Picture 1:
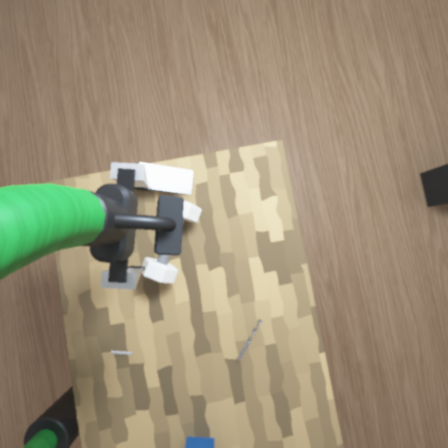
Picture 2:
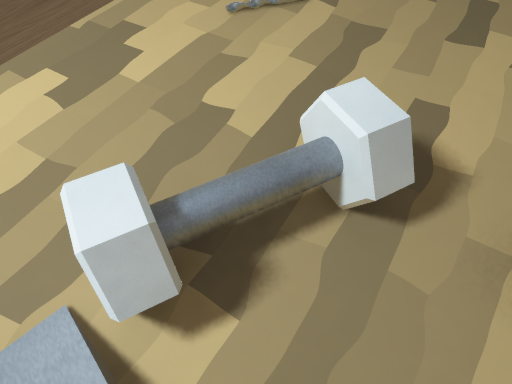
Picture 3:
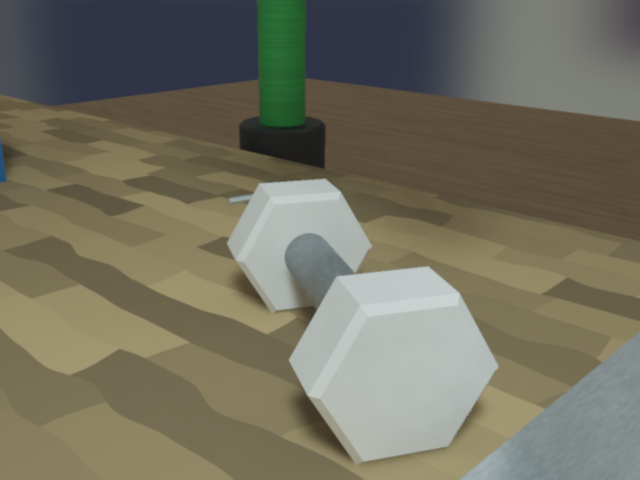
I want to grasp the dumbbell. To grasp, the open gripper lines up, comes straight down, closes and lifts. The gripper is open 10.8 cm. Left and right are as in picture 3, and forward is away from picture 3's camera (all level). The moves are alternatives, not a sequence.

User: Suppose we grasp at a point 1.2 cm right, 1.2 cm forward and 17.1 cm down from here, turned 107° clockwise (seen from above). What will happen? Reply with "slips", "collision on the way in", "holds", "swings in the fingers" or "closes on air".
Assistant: holds

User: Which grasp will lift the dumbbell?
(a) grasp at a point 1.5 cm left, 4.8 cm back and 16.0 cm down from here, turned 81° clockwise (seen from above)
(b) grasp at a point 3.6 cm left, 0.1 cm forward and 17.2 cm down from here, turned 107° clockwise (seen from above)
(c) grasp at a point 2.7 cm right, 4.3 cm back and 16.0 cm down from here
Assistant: (b)

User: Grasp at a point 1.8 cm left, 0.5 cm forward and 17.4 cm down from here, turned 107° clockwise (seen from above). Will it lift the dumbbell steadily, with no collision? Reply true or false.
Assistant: true

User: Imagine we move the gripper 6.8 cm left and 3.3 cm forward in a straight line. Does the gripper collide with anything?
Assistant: No
